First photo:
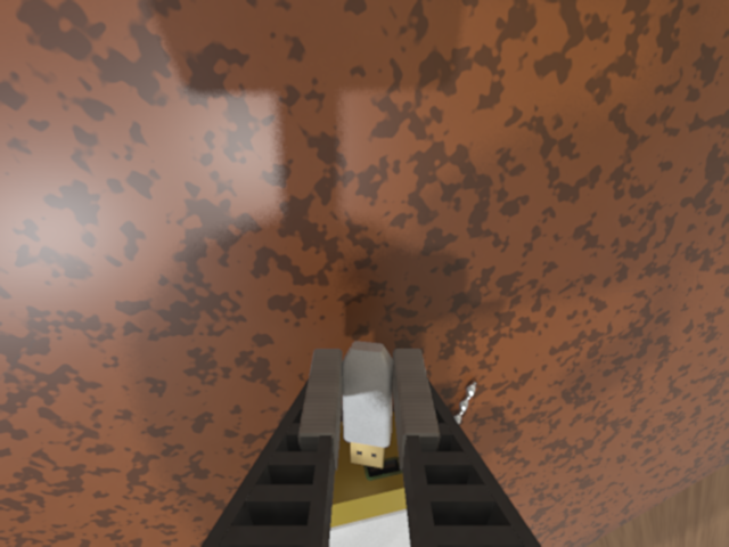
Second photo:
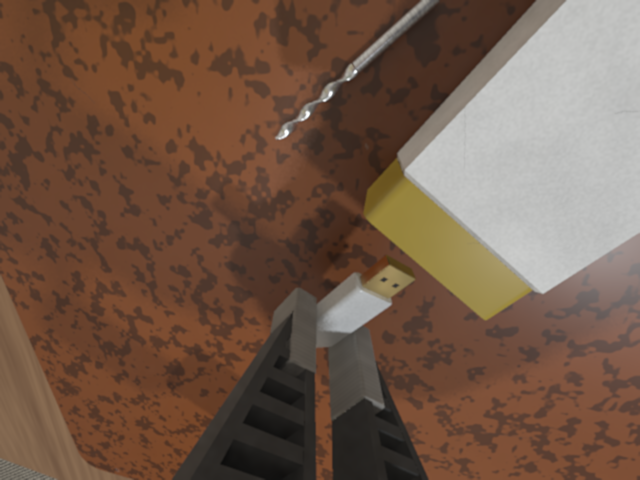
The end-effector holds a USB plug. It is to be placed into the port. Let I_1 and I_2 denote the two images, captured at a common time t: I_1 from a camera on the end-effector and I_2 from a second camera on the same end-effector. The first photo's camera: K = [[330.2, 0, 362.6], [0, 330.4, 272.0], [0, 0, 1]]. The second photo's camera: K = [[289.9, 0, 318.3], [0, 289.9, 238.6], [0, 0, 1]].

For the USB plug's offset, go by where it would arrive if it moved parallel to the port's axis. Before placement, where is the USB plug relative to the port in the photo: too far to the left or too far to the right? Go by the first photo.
It's too far to the left.
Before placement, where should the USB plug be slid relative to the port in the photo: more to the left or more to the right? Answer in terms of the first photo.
It should be slid more to the right.
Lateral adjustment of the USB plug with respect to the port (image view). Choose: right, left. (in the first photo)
Right
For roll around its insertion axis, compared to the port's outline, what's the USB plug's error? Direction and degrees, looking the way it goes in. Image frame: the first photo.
Clockwise 24°
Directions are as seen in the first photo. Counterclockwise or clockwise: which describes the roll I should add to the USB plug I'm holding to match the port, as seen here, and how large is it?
Counterclockwise, 24°.
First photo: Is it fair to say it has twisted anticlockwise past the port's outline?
No
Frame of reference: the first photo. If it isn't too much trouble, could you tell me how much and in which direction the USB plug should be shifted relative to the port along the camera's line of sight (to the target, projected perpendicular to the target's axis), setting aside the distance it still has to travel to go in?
1.5 mm away from the camera
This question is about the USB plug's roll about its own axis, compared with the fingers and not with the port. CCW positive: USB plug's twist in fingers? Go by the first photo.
-11°
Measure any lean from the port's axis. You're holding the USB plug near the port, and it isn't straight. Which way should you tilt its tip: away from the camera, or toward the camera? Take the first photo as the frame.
away
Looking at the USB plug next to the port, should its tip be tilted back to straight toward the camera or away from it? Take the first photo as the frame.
Its tip should be tilted back away from the camera.
